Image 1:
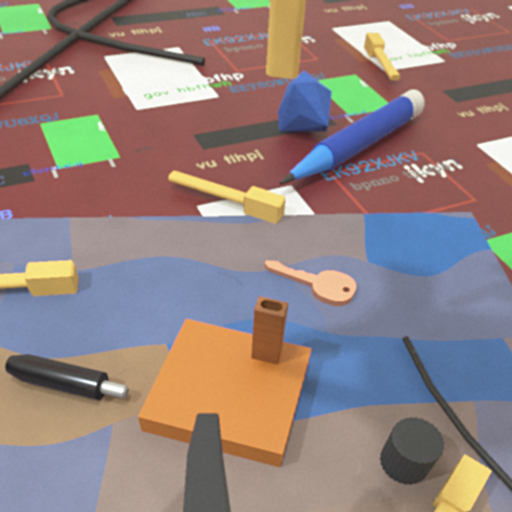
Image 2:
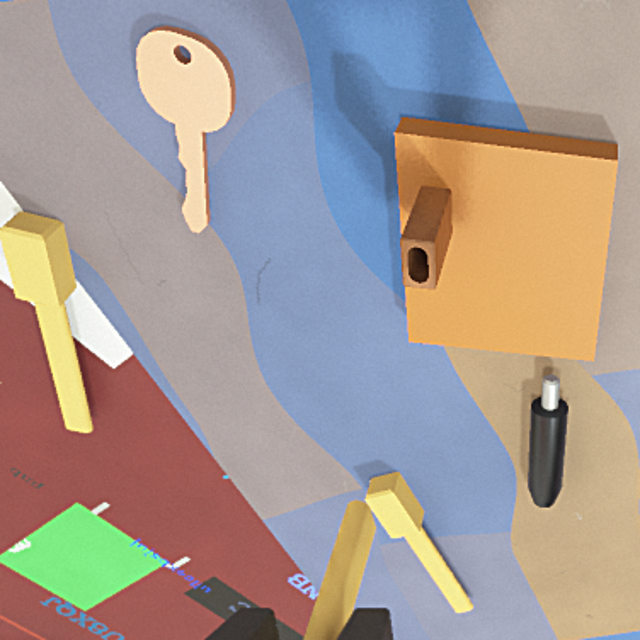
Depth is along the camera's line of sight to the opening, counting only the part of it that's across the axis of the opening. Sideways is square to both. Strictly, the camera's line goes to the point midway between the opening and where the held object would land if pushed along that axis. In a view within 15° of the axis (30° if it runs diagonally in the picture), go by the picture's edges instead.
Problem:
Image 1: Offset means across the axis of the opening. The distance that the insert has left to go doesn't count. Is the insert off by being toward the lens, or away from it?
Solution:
Toward the lens, 3 mm.
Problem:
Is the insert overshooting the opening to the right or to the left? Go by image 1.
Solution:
left
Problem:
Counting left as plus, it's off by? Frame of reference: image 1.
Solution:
3 mm
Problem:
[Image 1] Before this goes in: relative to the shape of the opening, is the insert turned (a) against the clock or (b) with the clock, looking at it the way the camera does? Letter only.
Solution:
a
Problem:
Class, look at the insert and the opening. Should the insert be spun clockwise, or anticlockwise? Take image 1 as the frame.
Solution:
clockwise
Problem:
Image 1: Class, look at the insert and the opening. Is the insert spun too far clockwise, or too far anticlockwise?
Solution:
anticlockwise
